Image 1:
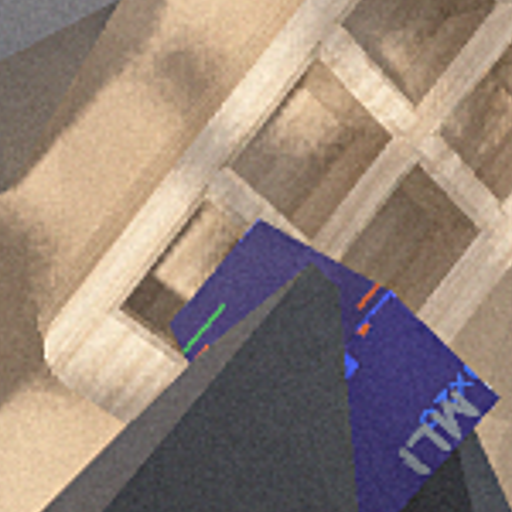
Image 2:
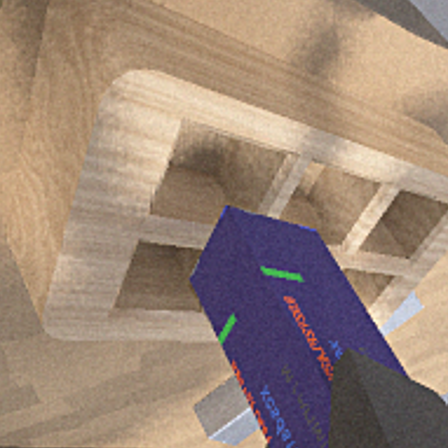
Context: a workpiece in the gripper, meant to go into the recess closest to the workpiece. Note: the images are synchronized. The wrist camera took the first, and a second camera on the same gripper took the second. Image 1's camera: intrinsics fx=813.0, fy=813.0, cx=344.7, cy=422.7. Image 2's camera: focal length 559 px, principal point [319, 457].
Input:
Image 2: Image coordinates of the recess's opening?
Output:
[222, 189]
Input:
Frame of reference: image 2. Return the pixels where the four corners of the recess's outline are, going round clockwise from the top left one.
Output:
[187, 128], [291, 159], [249, 236], [151, 220]
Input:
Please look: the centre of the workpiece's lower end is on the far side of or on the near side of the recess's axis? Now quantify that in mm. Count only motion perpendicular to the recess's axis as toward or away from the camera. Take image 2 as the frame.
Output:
Far side, 3.9 mm
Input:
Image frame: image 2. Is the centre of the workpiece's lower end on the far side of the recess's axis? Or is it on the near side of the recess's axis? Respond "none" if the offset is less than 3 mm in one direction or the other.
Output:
Far side
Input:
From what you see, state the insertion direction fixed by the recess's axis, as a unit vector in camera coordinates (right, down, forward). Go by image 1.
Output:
[-0.37, -0.30, 0.88]
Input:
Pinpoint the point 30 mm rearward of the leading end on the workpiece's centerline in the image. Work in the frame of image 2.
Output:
[320, 374]
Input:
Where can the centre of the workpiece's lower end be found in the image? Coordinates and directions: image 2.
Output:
[253, 253]
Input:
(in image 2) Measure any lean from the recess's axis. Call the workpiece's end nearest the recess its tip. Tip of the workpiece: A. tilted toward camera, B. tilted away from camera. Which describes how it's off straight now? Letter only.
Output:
B
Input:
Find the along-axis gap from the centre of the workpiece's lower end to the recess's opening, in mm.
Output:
13.3 mm
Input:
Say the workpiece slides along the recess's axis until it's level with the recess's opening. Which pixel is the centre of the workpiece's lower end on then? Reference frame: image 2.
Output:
[225, 206]
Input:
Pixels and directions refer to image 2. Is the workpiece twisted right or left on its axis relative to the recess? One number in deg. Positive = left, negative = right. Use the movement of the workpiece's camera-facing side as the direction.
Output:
-1
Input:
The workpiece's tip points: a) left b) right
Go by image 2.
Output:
b
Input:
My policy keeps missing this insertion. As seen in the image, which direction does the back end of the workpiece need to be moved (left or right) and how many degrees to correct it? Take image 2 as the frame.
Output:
Right, 2 degrees
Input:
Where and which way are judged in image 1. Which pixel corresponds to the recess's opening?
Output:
[208, 290]
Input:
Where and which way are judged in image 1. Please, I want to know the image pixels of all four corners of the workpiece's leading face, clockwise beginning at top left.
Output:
[258, 218], [335, 289], [249, 388], [168, 324]
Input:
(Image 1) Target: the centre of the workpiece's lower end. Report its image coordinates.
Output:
[253, 306]
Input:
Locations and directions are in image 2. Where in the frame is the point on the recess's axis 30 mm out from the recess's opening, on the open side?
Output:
[292, 304]
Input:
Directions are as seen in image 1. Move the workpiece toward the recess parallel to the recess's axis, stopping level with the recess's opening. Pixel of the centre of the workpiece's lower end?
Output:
[232, 292]
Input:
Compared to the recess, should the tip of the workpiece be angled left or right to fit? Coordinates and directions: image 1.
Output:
Left.
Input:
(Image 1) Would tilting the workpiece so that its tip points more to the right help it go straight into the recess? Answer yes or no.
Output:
no
